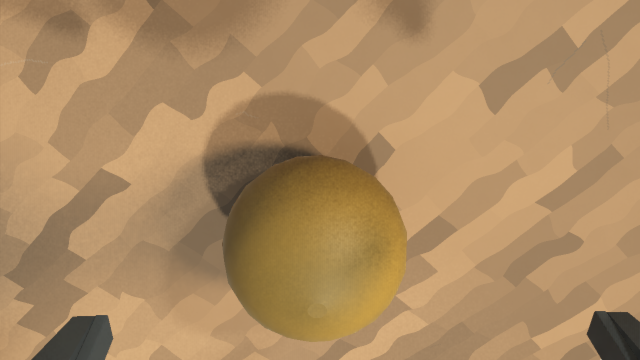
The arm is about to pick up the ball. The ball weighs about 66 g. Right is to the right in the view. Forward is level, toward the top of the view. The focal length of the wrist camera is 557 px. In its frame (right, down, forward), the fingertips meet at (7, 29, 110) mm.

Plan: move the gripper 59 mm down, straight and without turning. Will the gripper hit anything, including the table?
No

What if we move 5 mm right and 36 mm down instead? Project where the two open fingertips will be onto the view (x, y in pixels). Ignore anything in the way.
(175, 222) and (547, 221)

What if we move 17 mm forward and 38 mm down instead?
(145, 158) and (536, 158)
